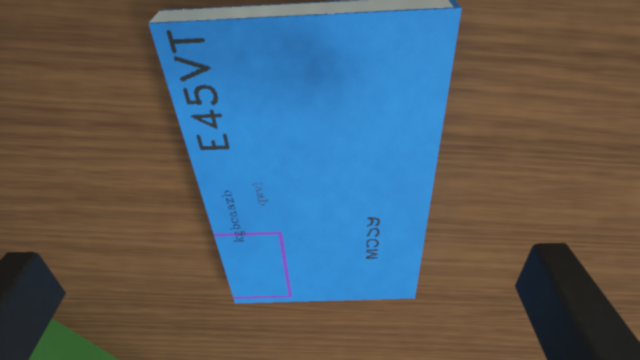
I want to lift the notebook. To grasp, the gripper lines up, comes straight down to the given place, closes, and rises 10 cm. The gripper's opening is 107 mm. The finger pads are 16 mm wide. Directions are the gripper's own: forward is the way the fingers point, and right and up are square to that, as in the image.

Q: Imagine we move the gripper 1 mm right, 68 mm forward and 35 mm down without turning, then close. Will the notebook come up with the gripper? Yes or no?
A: Yes
